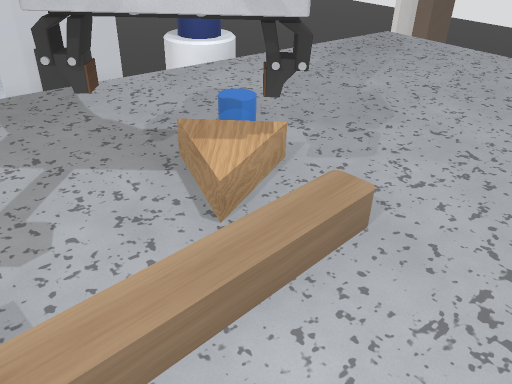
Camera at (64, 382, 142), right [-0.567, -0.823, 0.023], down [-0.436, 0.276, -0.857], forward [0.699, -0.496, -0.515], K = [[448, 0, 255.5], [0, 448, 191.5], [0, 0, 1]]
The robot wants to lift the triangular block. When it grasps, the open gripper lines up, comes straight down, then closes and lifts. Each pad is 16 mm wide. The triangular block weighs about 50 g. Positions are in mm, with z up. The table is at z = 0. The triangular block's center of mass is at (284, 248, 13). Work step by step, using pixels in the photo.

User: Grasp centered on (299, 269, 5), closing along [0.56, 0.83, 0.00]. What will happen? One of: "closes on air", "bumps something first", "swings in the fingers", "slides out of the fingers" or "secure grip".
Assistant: Open fingertips: (109, 164) and (265, 167)
Their height above the table: 5 mm
Way in: a finger hits the triangular block at (267, 132).
Answer: bumps something first
